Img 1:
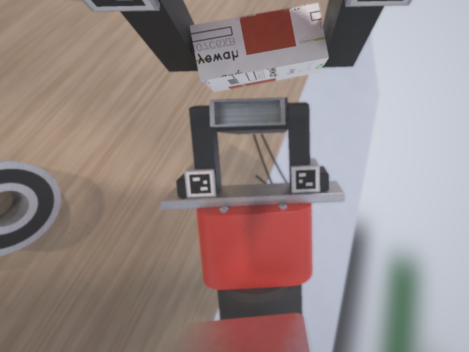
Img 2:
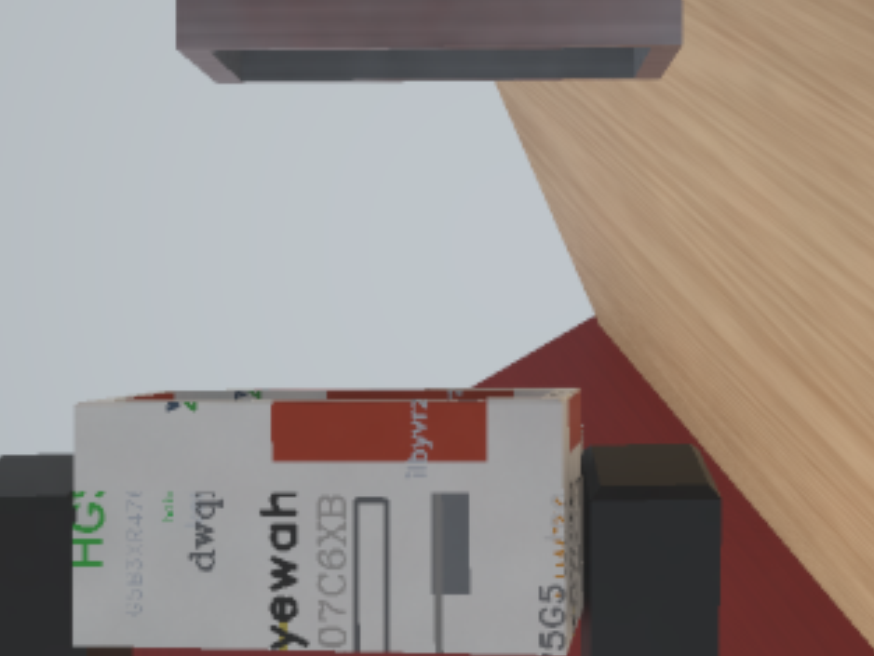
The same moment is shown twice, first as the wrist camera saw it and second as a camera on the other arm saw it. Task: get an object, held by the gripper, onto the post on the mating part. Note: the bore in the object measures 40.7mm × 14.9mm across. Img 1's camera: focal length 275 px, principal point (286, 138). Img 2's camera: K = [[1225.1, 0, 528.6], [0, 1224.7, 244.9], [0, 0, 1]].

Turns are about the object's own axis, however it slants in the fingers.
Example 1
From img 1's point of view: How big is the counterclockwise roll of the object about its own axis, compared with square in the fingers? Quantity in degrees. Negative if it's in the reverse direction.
9
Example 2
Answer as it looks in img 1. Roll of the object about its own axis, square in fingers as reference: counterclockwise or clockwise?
counterclockwise
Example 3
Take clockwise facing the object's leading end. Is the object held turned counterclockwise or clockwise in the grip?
clockwise
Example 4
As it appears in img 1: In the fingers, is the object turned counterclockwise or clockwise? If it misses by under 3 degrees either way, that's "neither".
counterclockwise
